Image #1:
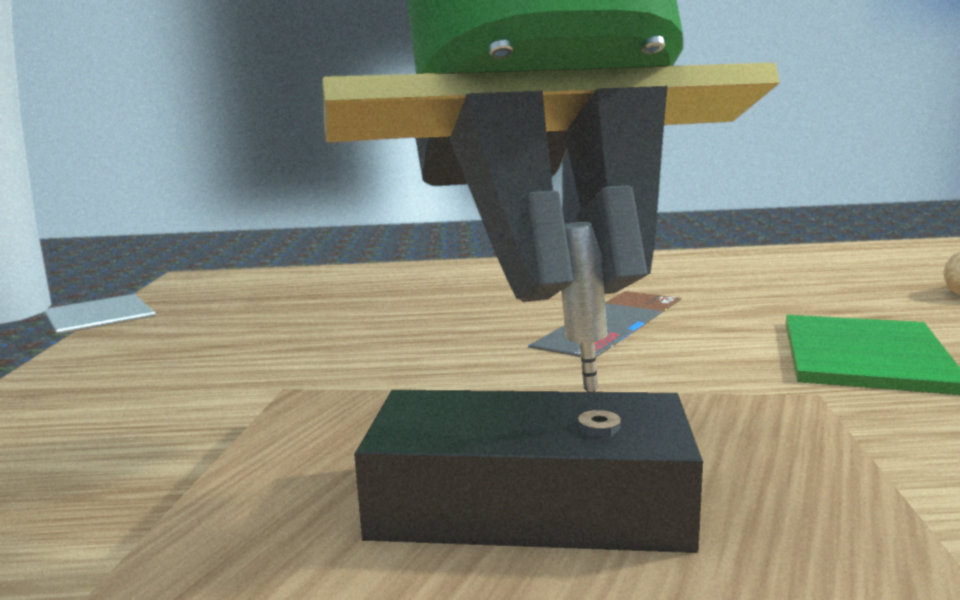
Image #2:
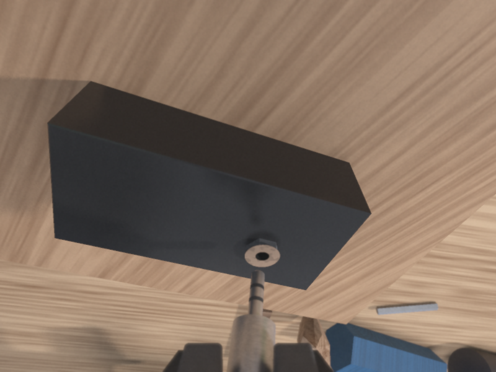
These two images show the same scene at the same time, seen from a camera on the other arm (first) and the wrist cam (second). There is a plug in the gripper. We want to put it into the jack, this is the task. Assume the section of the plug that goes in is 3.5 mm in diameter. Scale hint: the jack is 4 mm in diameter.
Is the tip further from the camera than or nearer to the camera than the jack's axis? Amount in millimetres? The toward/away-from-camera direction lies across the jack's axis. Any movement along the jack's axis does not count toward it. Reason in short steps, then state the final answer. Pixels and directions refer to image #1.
Image #1: tip at (591, 390), jack at (599, 419)
Image #2: tip at (258, 272), jack at (262, 256)
Let g be the gap along the axis, d the offset away from image #1's camera, and s the offset to the right in image #1
s ≈ -2.0 mm
In image #1 it looks 6.8 mm out along the axis: 0.91 g + 0.42 d = 6.8
In image #2 it looks 4.2 mm out along the axis: 0.79 g - 0.55 d + 0.26 s = 4.2
Solving: g = 6.9 mm, d = 1.3 mm
Answer: further, 1.3 mm
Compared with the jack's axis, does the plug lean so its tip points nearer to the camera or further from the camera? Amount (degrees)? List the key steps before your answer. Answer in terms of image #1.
Tip at (591, 390)
30 mm back along its center line: (580, 269)
If it were straight, that would be at (591, 268)
The difference has a component of 1.1 px nearer to the camera
At about 1.01 px/mm, that's 1.1 / 1.01 = 1.1 mm
Its rear end leans asin(1.1 / 30) = 2° that way, so its tip points further from the camera
Answer: further, 2°
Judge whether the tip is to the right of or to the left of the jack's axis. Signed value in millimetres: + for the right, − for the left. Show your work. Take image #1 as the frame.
Tip at (591, 390), jack at (599, 419)
Gap along the axis ≈ 6.9 mm
Pushed straight in, it lands at (590, 416)
Its miss has a component of 8.5 px to the left
Scale that way ≈ 4.2 px/mm
Offset = 8.5 / 4.2 = 2.0 mm
Answer: -2.0
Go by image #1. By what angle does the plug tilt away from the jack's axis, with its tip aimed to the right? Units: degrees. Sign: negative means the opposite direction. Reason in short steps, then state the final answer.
Tip at (591, 390)
30 mm back along its center line: (580, 269)
If it were straight, that would be at (591, 268)
The difference has a component of 11.1 px to the left
At about 4.43 px/mm, that's 11.1 / 4.43 = 2.5 mm
Its rear end leans asin(2.5 / 30) = 5° that way, so its tip points to the right
Answer: 5
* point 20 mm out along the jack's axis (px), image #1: (600, 340)
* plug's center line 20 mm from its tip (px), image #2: (252, 352)
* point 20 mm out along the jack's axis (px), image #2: (265, 325)
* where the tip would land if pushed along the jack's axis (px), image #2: (257, 251)
